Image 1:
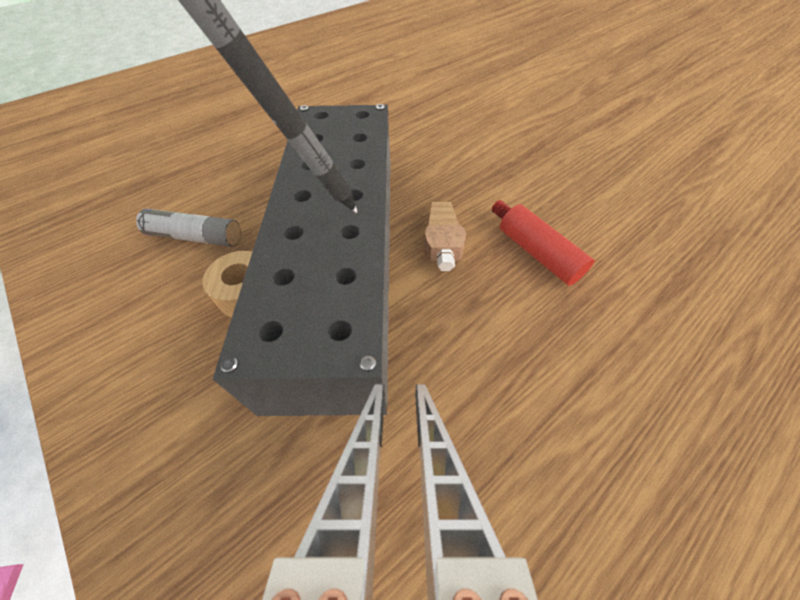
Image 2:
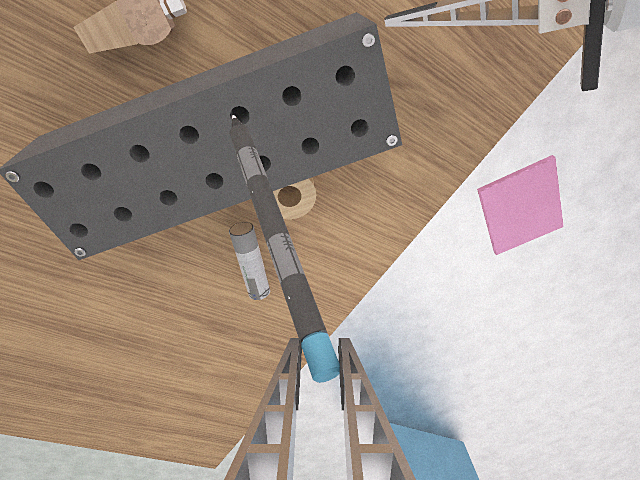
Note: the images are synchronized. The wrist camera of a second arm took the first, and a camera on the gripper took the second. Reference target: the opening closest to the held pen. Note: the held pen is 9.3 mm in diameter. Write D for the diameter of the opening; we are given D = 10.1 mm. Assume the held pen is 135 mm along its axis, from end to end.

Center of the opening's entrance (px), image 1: [350, 231]
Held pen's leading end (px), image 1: [356, 212]
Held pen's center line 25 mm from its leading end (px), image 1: [328, 174]
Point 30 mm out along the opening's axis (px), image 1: [341, 182]
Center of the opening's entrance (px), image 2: [239, 115]
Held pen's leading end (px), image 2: [233, 116]
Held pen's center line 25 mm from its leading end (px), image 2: [245, 148]
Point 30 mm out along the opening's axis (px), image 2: [237, 136]
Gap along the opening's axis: 12 mm
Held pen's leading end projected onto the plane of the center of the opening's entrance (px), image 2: [234, 108]
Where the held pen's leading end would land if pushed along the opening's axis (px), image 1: [359, 230]
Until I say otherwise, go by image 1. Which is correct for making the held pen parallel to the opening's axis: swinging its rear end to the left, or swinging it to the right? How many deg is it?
Right, 22°
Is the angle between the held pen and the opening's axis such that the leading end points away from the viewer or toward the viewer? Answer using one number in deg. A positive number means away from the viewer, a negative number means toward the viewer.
3
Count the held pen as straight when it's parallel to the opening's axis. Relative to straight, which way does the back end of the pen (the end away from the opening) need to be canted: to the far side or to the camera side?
Far side
